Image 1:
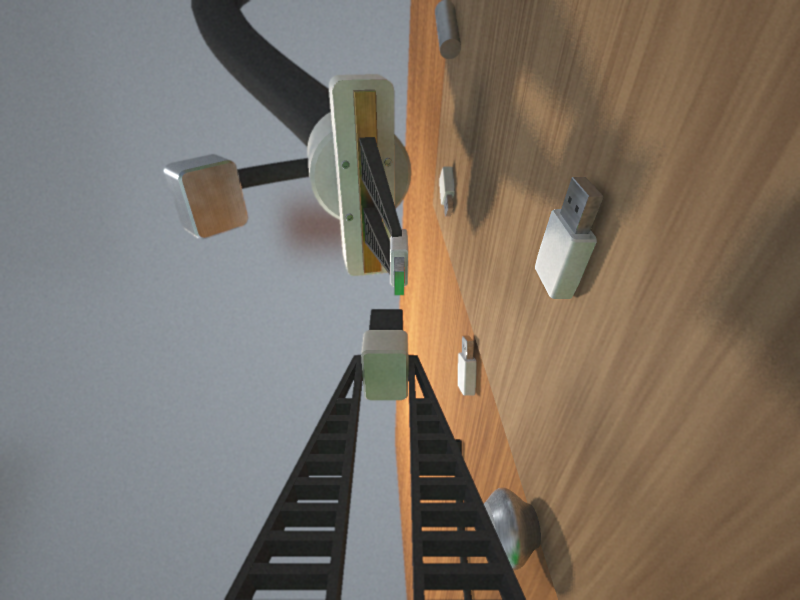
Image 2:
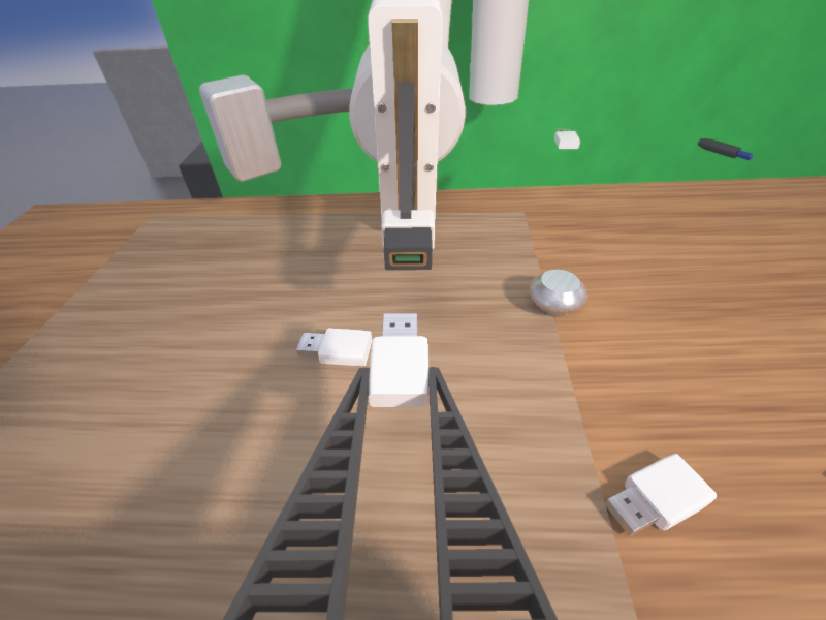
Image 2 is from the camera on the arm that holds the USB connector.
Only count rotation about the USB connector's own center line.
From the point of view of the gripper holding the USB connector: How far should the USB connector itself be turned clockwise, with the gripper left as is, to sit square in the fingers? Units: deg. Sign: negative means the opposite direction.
0
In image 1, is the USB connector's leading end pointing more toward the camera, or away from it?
toward
